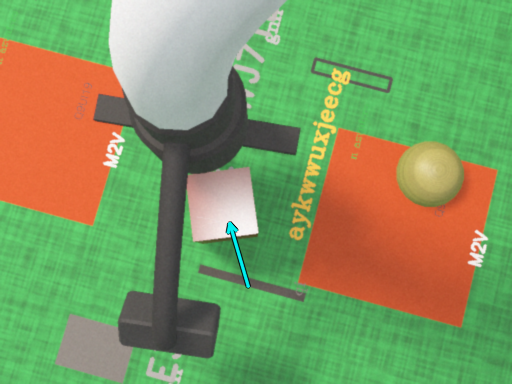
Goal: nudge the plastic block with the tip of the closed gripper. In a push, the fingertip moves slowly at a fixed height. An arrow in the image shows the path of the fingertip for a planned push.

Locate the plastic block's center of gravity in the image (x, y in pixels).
(224, 208)
